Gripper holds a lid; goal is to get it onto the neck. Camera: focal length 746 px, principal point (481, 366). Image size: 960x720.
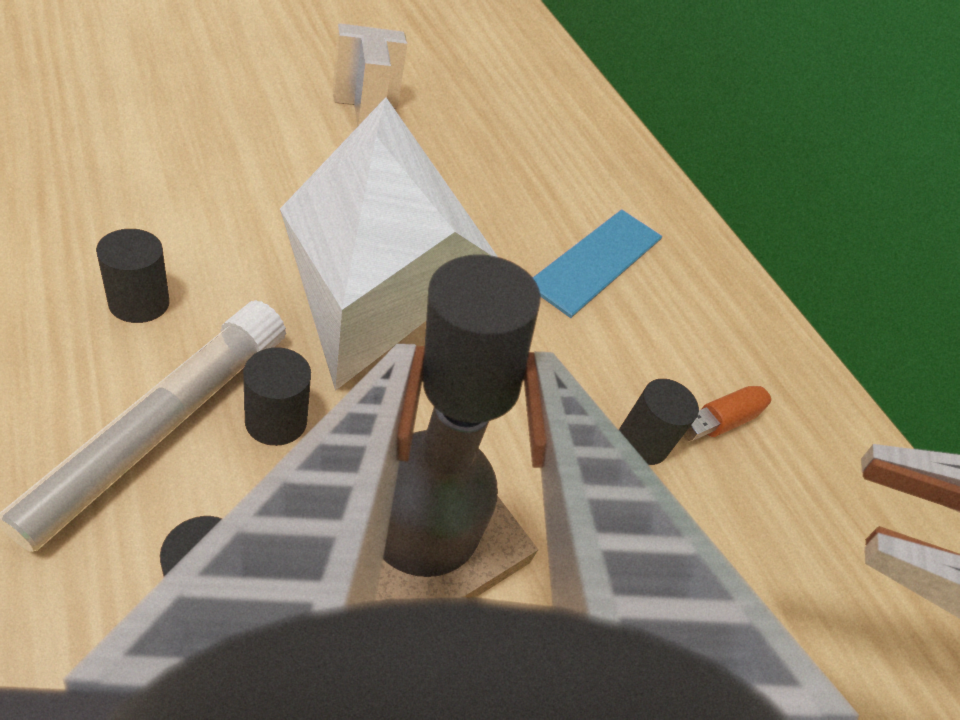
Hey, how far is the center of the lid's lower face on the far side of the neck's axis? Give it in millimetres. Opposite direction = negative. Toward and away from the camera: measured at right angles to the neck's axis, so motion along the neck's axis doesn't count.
-14.3
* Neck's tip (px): (463, 407)
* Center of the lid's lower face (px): (471, 383)
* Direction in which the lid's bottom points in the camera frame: [-0.10, 0.65, 0.76]
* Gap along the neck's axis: 26.4 mm
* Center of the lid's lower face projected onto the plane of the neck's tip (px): (447, 454)
